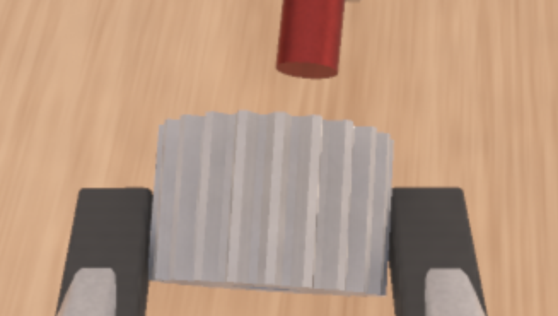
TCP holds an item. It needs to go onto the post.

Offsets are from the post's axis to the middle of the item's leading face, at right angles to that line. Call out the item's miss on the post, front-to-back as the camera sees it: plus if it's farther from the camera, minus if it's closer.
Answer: -2.3 mm
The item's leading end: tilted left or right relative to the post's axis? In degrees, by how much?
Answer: left, 2°
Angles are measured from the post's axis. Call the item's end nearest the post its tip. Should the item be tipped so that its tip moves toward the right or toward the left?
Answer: Its tip should move toward the right.
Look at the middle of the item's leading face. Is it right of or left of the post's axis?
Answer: left
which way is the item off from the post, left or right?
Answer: left
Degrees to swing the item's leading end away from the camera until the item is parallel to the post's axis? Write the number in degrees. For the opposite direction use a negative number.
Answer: 0
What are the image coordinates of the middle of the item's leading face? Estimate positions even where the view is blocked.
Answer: (275, 136)
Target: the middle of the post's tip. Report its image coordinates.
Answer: (306, 70)
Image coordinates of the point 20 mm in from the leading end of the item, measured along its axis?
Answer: (266, 273)
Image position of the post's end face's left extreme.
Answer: (275, 67)
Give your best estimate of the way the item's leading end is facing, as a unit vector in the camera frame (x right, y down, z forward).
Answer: [0.07, -0.99, 0.12]
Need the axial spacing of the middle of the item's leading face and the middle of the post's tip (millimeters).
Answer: 10.8 mm
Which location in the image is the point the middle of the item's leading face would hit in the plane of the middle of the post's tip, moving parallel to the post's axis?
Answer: (283, 64)
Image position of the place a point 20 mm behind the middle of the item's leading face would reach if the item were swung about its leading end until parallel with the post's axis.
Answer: (261, 272)
